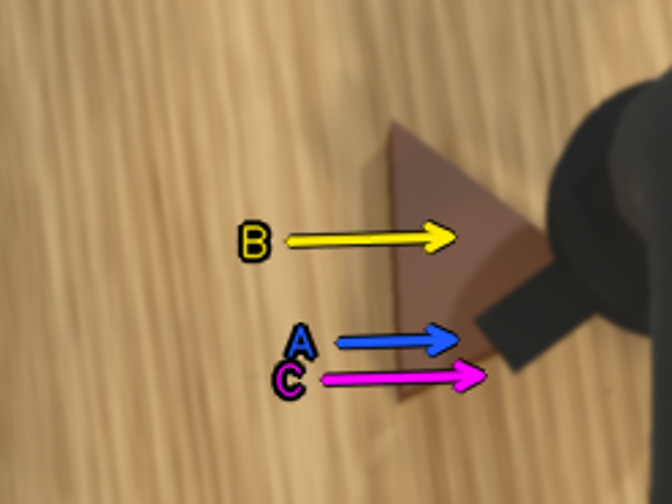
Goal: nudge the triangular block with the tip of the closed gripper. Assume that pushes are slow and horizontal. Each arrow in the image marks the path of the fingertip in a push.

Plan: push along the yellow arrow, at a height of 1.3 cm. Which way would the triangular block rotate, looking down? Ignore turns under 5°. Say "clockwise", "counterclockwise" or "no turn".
clockwise
